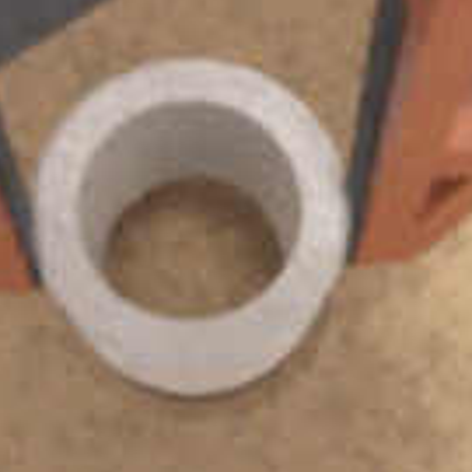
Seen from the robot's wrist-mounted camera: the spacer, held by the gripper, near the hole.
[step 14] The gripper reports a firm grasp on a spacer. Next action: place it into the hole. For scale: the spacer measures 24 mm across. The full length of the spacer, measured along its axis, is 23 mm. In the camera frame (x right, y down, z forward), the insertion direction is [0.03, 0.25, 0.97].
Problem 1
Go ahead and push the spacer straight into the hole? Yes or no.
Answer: Yes. It's lined up and straight, so guide it straight in.
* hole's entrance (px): [195, 282]
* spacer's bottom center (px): [193, 264]
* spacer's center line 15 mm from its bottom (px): [191, 230]
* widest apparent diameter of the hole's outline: 235 px
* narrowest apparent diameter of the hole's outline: 231 px
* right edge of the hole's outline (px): [313, 281]
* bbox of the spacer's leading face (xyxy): [67, 142, 321, 392]
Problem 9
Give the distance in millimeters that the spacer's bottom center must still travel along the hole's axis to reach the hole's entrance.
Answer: Hard to tell from nearly end-on: about 6 to 19 mm. A look from the side would help.
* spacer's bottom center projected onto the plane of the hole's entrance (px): [195, 282]
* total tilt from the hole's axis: 0°
